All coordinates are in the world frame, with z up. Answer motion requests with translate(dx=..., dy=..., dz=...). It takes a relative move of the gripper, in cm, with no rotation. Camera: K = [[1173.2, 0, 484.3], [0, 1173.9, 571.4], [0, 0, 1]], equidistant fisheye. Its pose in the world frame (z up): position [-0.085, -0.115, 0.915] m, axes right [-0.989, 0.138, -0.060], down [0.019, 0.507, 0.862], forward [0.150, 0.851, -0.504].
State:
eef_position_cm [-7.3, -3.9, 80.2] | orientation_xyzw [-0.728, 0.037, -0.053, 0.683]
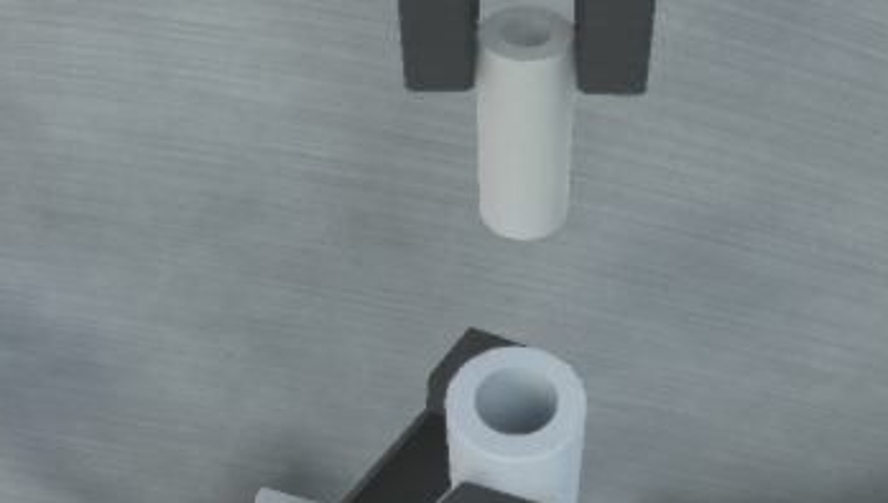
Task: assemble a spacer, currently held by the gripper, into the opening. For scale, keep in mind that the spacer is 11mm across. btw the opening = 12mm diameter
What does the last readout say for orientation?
[-0.728, 0.037, -0.053, 0.683]
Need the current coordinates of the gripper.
[-7.3, -3.9, 80.2]
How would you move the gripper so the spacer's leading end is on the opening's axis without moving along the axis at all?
translate(dx=0.0, dy=0.1, dz=0.9)
